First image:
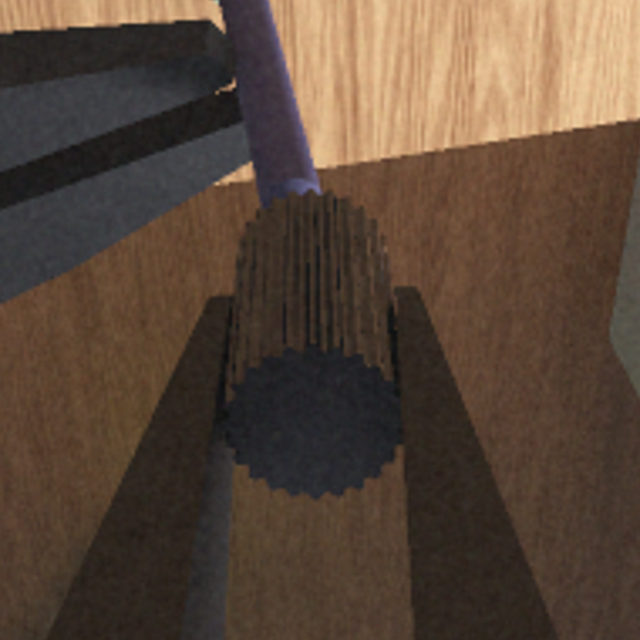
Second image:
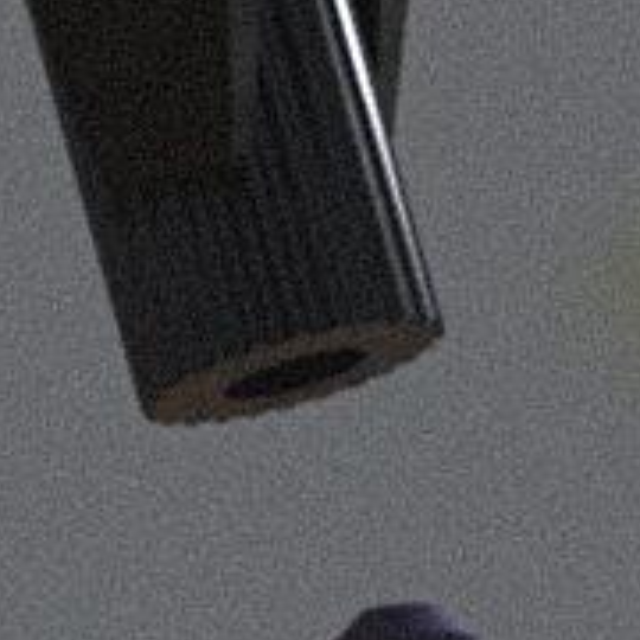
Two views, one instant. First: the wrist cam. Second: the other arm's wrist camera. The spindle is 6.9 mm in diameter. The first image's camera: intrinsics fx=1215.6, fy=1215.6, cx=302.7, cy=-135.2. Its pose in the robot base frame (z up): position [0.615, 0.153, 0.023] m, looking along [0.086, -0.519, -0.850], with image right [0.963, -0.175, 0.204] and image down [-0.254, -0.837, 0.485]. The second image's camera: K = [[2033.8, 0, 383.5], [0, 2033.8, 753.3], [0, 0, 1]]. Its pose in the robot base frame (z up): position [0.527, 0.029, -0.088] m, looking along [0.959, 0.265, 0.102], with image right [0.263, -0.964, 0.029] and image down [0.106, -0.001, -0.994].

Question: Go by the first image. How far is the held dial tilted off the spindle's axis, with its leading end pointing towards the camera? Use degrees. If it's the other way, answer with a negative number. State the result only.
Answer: -12
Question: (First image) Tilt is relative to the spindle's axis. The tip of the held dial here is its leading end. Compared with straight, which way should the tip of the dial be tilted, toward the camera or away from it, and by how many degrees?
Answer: Toward the camera, 12°
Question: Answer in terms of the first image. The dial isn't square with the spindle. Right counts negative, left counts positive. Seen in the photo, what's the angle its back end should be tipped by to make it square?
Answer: -8°
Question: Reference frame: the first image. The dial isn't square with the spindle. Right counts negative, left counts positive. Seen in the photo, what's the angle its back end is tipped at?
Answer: 8°
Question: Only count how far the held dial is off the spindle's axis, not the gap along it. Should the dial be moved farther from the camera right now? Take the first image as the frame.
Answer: Yes
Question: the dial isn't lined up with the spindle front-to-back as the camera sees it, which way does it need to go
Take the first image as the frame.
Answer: back, away from the camera
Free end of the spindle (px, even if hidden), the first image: [294, 212]
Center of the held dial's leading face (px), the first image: [312, 255]
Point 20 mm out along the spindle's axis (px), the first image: [329, 357]
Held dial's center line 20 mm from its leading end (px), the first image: [314, 395]
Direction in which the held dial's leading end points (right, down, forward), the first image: [0.00, -0.27, 0.96]
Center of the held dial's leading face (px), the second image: [294, 375]
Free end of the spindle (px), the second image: [403, 610]
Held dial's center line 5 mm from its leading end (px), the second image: [266, 274]
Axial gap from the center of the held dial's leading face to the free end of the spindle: 11.9 mm
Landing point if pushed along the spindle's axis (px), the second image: [304, 622]
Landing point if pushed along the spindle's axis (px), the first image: [292, 176]
